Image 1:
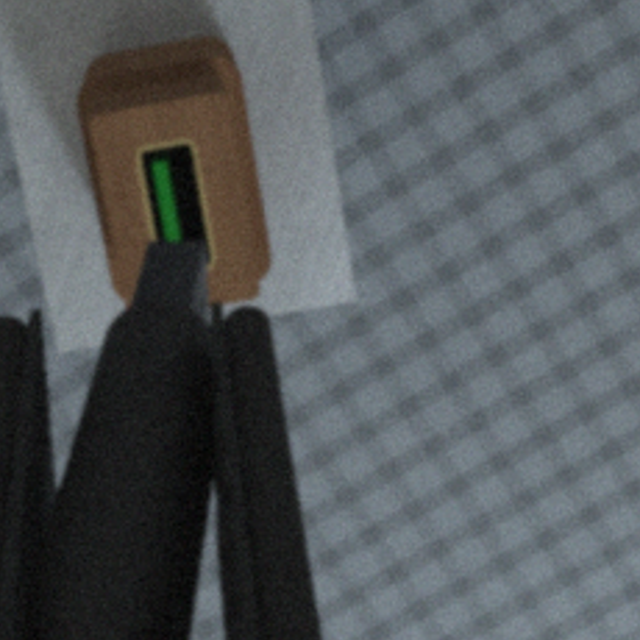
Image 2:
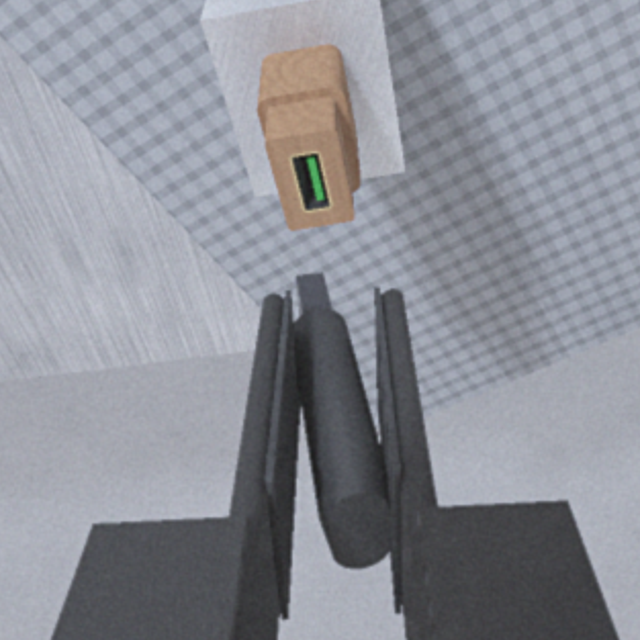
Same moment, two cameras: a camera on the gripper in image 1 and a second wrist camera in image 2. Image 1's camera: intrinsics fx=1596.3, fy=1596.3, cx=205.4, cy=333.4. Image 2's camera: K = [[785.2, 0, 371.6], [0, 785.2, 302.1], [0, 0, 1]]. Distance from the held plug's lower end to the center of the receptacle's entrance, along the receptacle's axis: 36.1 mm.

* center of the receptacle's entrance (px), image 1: (176, 208)
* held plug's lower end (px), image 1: (180, 308)
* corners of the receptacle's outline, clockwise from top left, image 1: (138, 151), (191, 142), (213, 265), (162, 274)
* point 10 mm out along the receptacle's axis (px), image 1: (177, 231)
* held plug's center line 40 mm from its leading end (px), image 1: (110, 630)
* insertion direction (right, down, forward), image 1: [-0.03, -0.29, 0.96]
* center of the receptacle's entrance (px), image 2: (311, 182)
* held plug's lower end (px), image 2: (311, 305)
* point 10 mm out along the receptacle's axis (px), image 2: (311, 212)
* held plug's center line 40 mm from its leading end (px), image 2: (348, 477)
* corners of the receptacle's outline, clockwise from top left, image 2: (291, 157), (318, 152), (330, 206), (305, 211)
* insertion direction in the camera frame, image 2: [-0.06, -0.66, 0.74]
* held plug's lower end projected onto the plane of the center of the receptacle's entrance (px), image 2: (311, 182)
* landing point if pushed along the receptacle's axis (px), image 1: (176, 210)

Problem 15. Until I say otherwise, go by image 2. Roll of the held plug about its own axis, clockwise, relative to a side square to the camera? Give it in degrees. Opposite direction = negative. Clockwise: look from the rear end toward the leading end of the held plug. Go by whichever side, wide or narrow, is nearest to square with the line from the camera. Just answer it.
6

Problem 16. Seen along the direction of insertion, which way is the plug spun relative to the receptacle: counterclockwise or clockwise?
It's spun clockwise.

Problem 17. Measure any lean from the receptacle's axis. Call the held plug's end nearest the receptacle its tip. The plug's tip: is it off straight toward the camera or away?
Away, by 11°.

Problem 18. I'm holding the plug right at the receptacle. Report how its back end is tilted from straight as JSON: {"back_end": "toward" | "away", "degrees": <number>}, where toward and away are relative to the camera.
{"back_end": "toward", "degrees": 11}
